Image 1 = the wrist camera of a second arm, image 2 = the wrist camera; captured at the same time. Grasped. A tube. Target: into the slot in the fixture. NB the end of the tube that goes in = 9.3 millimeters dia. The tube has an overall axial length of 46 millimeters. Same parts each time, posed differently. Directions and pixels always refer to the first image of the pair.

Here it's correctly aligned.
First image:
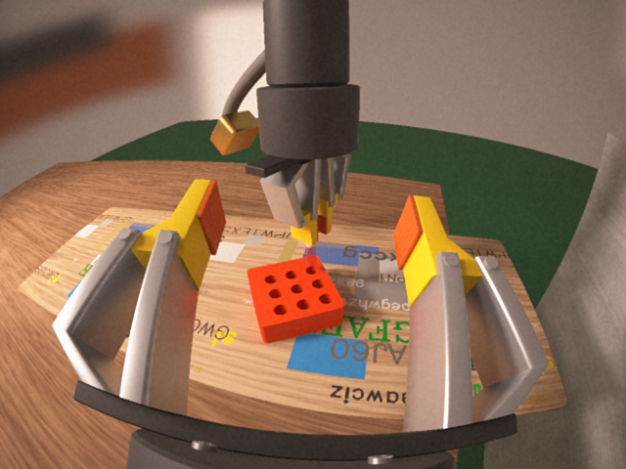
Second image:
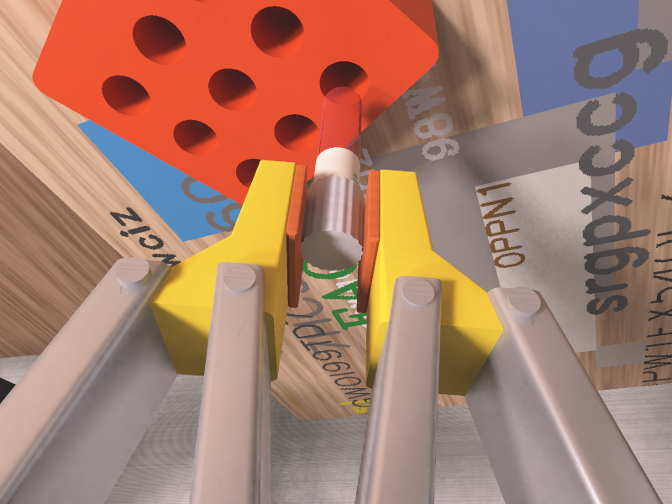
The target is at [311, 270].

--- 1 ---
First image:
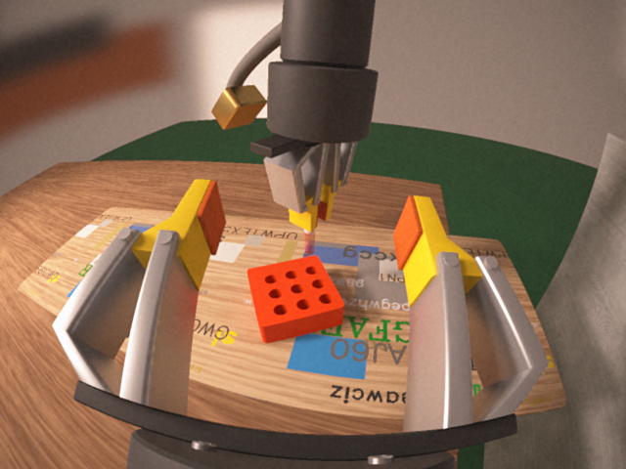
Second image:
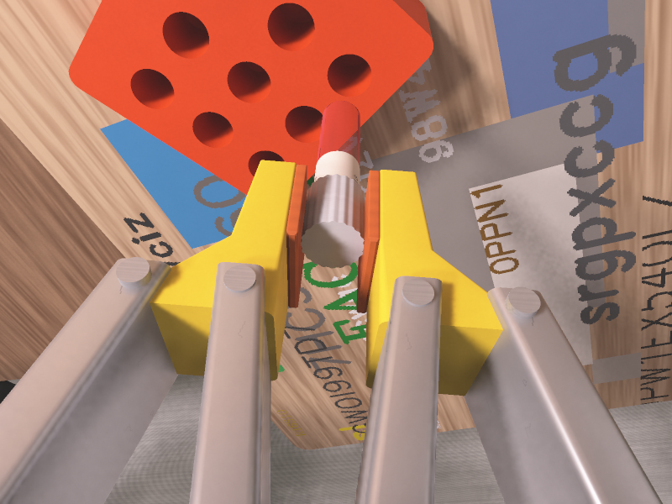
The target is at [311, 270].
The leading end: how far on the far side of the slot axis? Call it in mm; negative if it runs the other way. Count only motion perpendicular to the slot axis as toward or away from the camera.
-1
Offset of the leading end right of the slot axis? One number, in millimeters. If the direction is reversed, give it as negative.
-1
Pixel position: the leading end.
[310, 251]
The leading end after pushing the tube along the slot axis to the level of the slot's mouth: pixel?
[310, 270]
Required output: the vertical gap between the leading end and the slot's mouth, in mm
23 mm

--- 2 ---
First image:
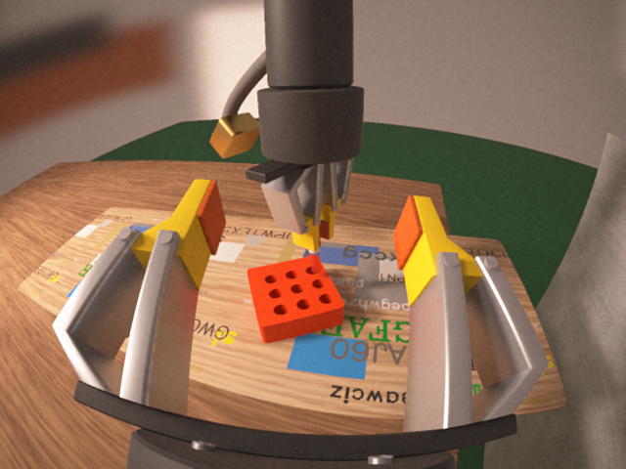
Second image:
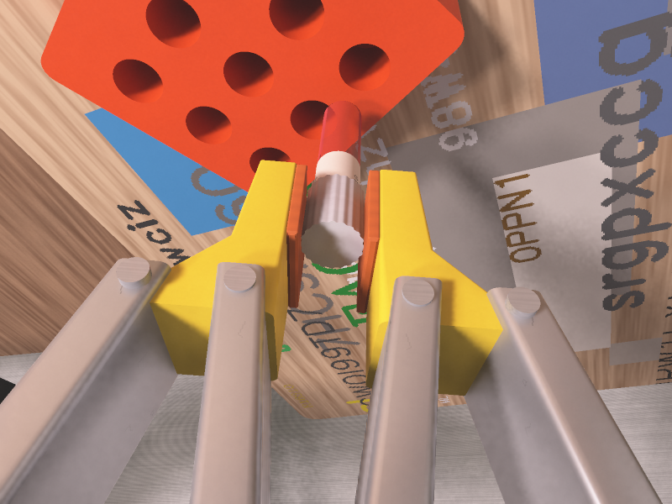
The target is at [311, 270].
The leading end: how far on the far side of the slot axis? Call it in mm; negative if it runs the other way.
-9
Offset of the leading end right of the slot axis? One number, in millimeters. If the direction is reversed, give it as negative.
5
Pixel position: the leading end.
[317, 271]
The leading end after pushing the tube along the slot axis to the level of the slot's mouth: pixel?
[317, 276]
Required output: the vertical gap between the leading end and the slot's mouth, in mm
7 mm

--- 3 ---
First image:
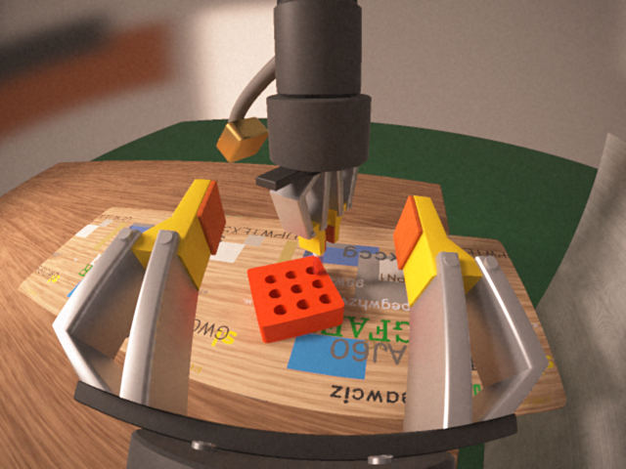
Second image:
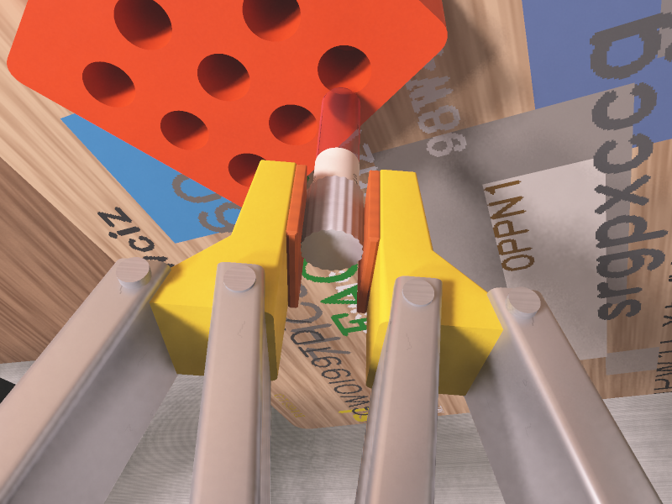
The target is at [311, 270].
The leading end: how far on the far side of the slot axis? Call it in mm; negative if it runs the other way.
-5
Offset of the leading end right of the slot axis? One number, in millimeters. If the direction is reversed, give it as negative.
6
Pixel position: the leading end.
[318, 272]
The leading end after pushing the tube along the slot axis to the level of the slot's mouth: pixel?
[318, 273]
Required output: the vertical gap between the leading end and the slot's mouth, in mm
1 mm

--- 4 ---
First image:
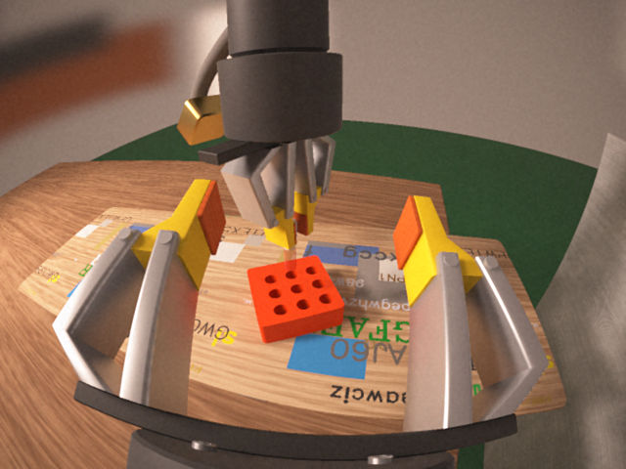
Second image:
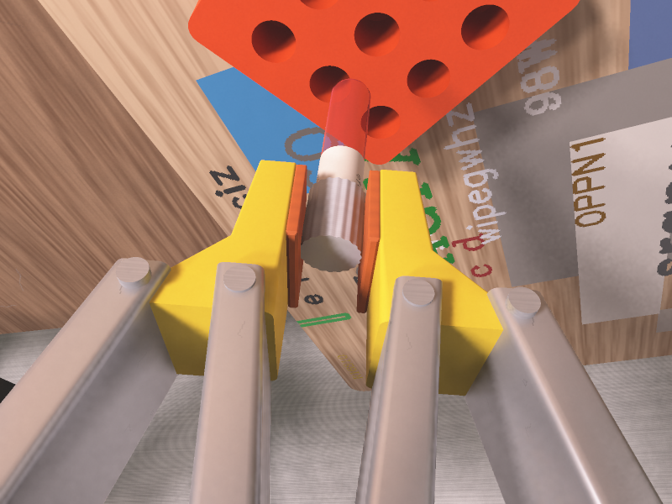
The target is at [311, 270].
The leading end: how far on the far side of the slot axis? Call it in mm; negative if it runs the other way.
-29
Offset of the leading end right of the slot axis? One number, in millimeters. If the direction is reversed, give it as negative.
-19
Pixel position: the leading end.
[290, 267]
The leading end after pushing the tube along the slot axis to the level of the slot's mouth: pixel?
[293, 292]
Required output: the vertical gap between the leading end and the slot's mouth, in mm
29 mm
